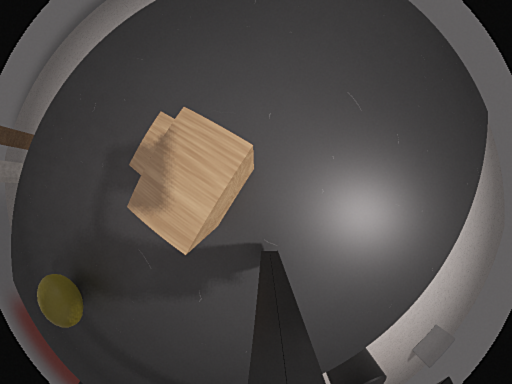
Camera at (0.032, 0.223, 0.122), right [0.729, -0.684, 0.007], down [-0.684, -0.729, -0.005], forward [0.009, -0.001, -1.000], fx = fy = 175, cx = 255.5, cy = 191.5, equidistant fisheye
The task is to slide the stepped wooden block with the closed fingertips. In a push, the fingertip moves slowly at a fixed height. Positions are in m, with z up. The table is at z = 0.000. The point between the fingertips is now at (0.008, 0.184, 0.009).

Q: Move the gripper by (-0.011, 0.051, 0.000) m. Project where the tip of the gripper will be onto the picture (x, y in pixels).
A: (204, 216)

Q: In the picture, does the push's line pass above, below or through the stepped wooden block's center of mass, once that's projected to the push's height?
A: Below it

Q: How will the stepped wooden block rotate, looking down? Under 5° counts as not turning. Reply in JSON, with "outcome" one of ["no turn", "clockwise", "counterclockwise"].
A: {"outcome": "clockwise"}
